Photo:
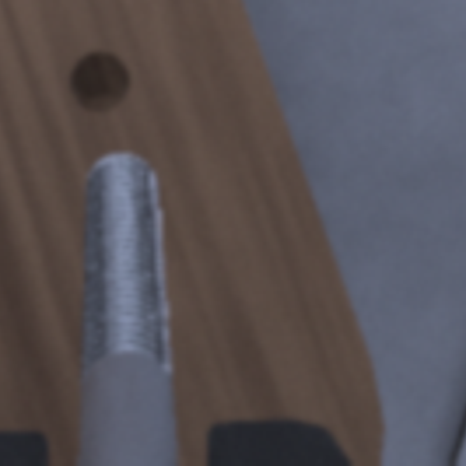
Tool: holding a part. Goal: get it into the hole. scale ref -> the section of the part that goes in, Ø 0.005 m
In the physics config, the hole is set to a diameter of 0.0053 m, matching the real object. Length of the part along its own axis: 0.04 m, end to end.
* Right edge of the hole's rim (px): (129, 81)
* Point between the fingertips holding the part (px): (128, 462)
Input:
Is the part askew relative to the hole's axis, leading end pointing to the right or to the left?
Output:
Right
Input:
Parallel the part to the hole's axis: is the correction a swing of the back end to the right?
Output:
Yes
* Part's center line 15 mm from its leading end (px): (124, 325)
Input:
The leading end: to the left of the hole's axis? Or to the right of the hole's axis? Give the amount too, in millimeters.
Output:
0 mm
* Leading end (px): (121, 186)
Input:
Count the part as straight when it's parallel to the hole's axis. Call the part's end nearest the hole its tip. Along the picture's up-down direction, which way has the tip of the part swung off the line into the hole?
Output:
Upward
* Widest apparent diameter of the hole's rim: 61 px
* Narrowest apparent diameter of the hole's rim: 58 px
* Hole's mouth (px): (99, 81)
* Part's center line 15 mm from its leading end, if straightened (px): (139, 275)
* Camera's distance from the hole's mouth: 12.5 cm
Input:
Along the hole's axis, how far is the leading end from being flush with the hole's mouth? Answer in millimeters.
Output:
Hard to tell when looking along the axis: about 17 to 30 mm. A side view would settle it.
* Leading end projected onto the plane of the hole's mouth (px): (99, 82)
